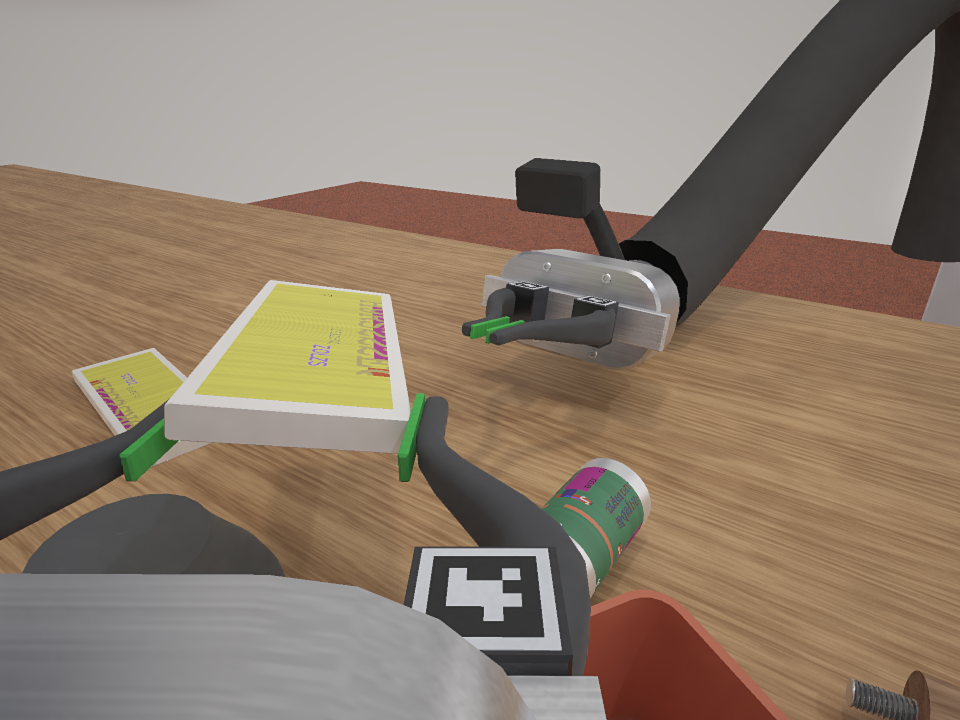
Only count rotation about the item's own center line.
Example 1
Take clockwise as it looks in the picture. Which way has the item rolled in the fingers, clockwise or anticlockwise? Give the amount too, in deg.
10 degrees clockwise
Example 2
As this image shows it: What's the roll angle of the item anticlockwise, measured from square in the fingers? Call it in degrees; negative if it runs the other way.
-10
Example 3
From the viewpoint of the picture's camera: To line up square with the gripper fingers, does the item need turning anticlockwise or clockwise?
Anticlockwise
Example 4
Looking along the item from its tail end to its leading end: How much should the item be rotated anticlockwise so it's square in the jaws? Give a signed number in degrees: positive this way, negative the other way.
10
